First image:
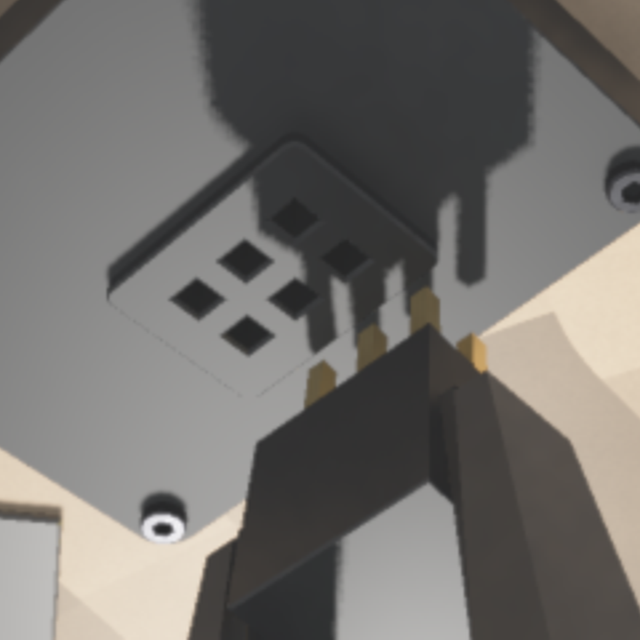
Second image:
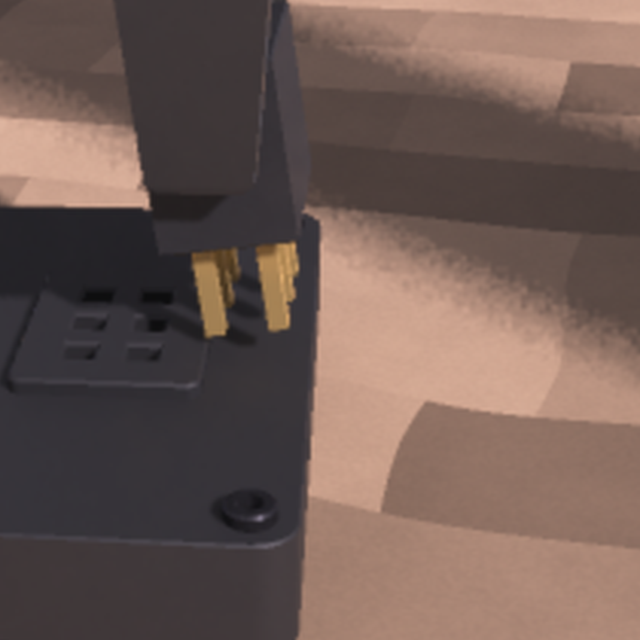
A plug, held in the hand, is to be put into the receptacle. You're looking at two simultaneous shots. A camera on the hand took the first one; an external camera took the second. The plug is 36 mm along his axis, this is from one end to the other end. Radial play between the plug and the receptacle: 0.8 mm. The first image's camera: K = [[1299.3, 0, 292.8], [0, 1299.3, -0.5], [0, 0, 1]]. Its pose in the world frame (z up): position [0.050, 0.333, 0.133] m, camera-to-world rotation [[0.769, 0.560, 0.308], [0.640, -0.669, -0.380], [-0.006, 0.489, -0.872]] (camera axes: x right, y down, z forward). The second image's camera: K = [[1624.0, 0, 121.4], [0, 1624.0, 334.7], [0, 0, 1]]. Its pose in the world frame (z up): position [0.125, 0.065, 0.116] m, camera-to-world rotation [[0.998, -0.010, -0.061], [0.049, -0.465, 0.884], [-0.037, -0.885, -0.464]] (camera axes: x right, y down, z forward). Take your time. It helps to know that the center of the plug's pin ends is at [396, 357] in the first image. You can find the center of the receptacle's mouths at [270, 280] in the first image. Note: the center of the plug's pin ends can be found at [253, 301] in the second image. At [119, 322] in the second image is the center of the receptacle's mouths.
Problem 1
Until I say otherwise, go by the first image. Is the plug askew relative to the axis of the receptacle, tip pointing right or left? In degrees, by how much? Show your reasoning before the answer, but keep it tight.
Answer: Tip at [396, 357]
30 mm back along its center line: [388, 555]
If it were straight, that would be at [415, 583]
The difference has a component of 26.8 px left
At about 10.42 px/mm, that's 26.8 / 10.42 = 2.6 mm
Its rear end leans asin(2.6 / 30) = 5° that way, so its tip points right
Final answer: 5° right
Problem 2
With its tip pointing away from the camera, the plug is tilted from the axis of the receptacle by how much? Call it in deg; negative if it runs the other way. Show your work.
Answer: Tip at [396, 357]
30 mm back along its center line: [388, 555]
If it were straight, that would be at [415, 583]
The difference has a component of 25.2 px closer to the camera
At about 6.84 px/mm, that's 25.2 / 6.84 = 3.7 mm
Its rear end leans asin(3.7 / 30) = 7° that way, so its tip points farther from the camera
Final answer: 7
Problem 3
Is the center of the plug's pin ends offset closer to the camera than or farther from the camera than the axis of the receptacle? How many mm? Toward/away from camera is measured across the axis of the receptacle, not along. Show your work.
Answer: The first image: tip at [396, 357], receptacle at [270, 280]
The second image: tip at [253, 301], receptacle at [119, 322]
Let g be the gap along the axis, d the offset away from the first image's camera, and s the offset to the right in the first image
s ≈ 14.2 mm
In the first image it looks 8.4 mm out along the axis: 0.66 g + 0.75 d - 0.05 s = 8.4
In the second image it looks 2.0 mm out along the axis: 0.89 g - 0.36 d + 0.28 s = 2.0
Solving: g = 2.0 mm, d = 10.4 mm
Final answer: 10.4 mm farther
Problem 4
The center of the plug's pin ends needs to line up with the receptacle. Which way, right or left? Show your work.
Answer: Tip at [396, 357], receptacle at [270, 280]
Gap along the axis ≈ 2.0 mm
Pushed straight in, it lands at [395, 345]
Its miss has a component of 122.4 px right
Scale that way ≈ 8.6 px/mm
Offset = 122.4 / 8.6 = 14.2 mm
Final answer: left
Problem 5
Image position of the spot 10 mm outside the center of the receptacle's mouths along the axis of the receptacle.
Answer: [268, 343]
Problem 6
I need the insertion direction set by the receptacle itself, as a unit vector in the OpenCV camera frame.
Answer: [0.01, -0.49, 0.87]
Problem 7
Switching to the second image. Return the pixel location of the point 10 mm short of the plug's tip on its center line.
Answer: [242, 230]
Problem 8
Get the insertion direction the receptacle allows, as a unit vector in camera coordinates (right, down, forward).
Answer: [0.04, 0.89, 0.46]
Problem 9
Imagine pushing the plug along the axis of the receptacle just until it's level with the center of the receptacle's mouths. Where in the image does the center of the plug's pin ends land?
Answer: [253, 314]
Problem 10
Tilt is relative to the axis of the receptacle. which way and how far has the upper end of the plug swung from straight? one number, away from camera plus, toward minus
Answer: +2°
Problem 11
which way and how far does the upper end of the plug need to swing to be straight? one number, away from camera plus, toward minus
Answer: -2°
